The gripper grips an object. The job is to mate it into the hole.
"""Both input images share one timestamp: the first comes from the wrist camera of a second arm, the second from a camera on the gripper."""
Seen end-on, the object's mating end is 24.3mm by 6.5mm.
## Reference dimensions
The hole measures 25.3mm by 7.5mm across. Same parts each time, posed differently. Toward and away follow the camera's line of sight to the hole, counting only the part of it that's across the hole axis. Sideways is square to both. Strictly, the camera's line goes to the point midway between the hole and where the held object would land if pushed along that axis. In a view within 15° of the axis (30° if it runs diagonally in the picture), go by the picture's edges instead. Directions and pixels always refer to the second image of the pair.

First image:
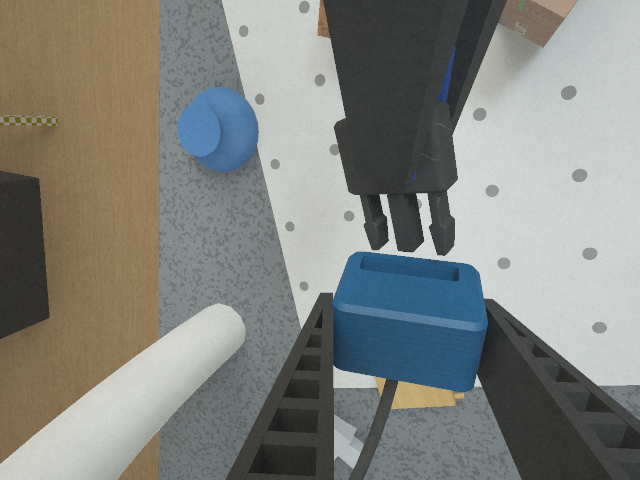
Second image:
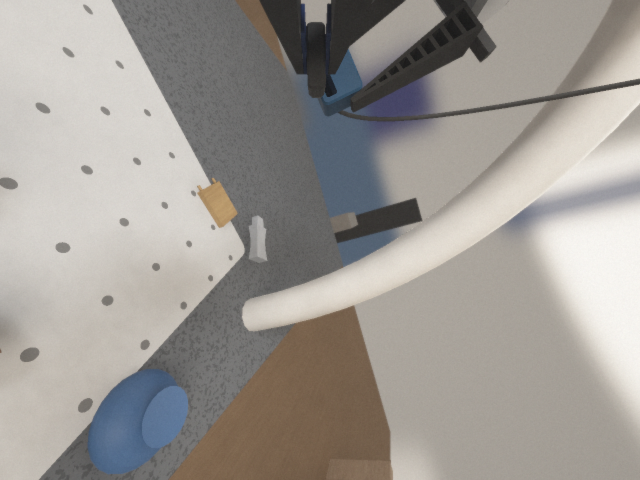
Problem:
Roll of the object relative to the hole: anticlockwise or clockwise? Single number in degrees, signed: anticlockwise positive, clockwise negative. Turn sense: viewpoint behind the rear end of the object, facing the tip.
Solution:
-23

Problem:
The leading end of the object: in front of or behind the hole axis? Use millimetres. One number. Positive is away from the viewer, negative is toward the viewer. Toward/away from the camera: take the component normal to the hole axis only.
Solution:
-2

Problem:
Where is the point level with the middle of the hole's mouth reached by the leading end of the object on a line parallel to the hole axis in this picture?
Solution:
(316, 81)

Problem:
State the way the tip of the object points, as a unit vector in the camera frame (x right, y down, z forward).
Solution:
[0.00, -0.31, 0.95]

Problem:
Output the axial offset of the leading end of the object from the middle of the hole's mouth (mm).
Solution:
3 mm

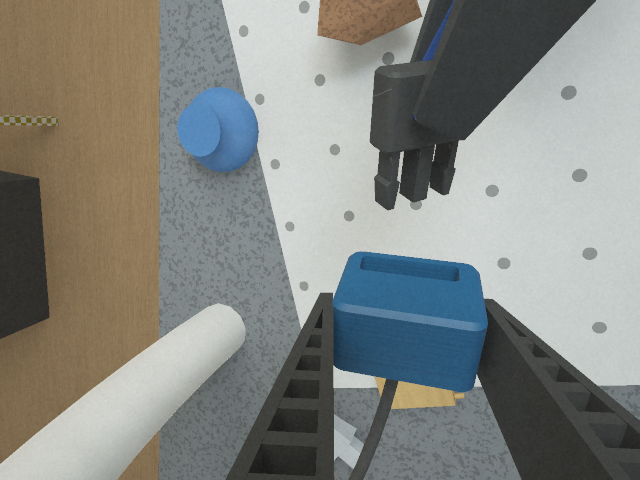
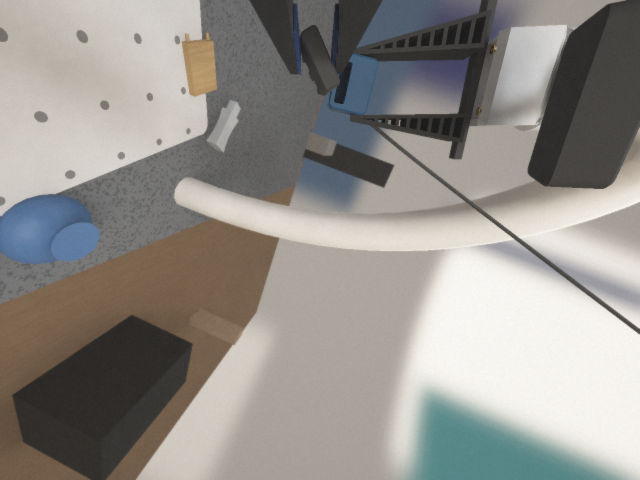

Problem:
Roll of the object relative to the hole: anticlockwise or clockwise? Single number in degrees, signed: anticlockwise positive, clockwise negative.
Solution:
41

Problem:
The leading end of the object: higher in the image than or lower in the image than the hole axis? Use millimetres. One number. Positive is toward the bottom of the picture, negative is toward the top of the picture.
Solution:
-3

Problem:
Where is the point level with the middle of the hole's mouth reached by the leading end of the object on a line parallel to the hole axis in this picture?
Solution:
(315, 78)

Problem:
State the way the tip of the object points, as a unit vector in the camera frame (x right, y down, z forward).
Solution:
[-0.09, -0.40, 0.91]

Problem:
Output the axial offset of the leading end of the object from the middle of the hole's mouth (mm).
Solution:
12 mm

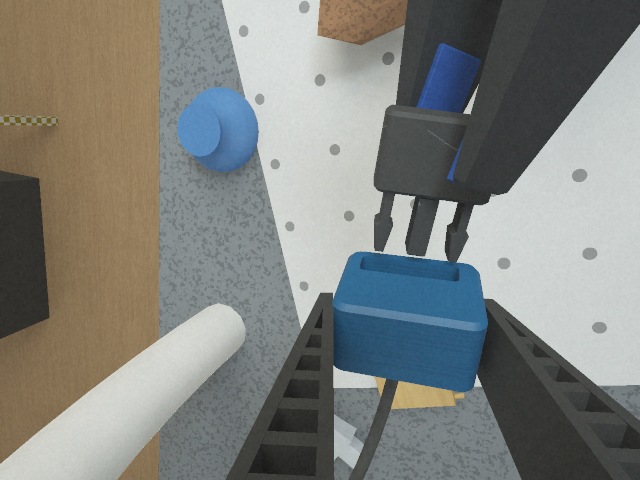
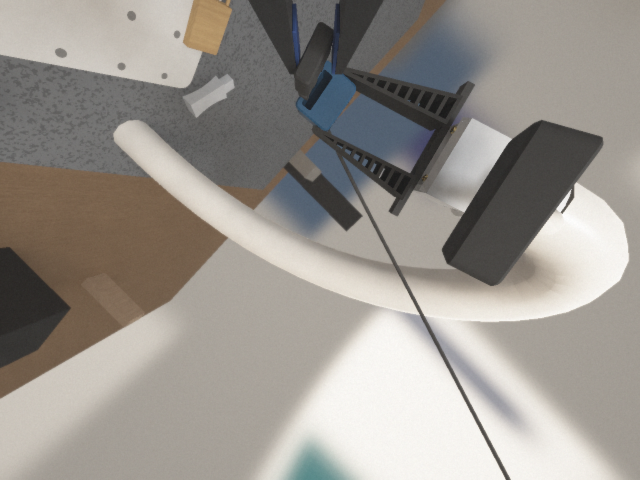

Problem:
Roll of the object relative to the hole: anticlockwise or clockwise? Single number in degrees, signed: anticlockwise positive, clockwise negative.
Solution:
8

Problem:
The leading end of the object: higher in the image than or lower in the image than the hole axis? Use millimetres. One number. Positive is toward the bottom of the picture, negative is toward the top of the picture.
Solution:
-4

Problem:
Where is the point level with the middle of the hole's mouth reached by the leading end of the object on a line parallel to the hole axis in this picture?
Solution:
(310, 83)

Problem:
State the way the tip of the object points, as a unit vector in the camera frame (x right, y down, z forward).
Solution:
[-0.06, -0.23, 0.97]

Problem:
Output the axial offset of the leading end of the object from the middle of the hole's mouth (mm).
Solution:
2 mm

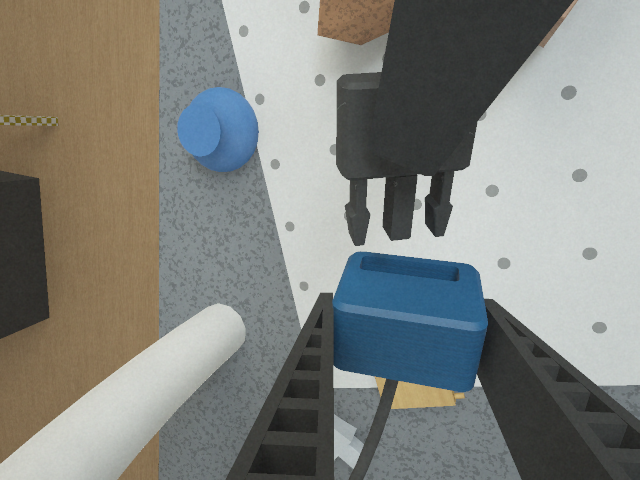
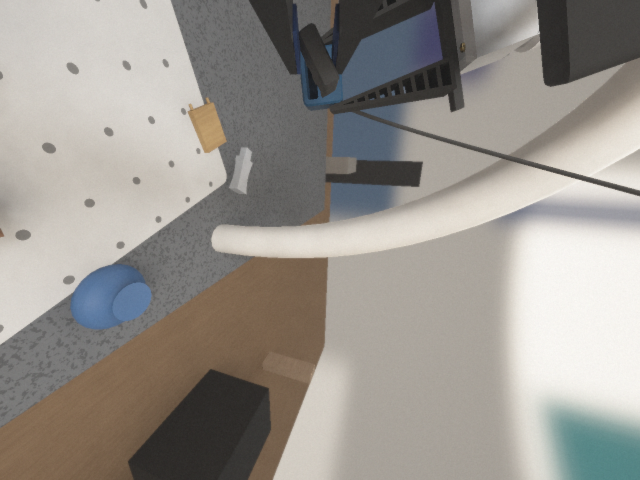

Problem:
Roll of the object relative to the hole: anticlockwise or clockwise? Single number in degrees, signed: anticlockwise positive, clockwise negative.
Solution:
24

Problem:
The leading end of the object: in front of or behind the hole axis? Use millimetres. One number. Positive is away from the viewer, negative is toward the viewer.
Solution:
-5

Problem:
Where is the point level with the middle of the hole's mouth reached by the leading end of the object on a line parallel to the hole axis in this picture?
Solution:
(320, 83)

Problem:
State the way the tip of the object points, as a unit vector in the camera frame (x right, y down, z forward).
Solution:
[0.00, -0.31, 0.95]

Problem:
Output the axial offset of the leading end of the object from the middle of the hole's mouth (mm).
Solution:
12 mm
